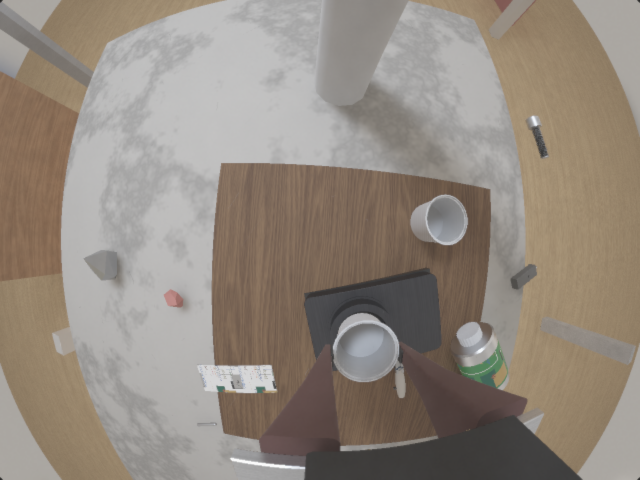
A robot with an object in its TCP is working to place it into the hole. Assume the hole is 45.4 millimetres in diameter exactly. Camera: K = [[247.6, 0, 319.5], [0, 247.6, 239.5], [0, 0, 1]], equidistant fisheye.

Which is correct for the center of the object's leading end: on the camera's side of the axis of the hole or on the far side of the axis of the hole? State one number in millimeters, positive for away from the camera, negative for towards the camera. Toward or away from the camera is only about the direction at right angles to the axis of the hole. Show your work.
Leading end at (361, 335), hole at (362, 335)
Gap along the axis ≈ 5.4 mm
Pushed straight in, it lands at (360, 333)
Its miss has a component of 2.1 px towards the camera
Scale that way ≈ 1.01 px/mm
Offset = 2.1 / 1.01 = 2.1 mm
Answer: -2.1
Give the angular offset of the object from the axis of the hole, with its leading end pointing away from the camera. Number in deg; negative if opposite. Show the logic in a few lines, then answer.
Leading end at (361, 335)
30 mm back along its center line: (364, 346)
If it were straight, that would be at (364, 351)
The difference has a component of 4.7 px towards the camera
At about 1.15 px/mm, that's 4.7 / 1.15 = 4.1 mm
Its rear end leans asin(4.1 / 30) = 8° that way, so its leading end points away from the camera
Answer: 8
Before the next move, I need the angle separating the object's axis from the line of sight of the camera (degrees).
16°
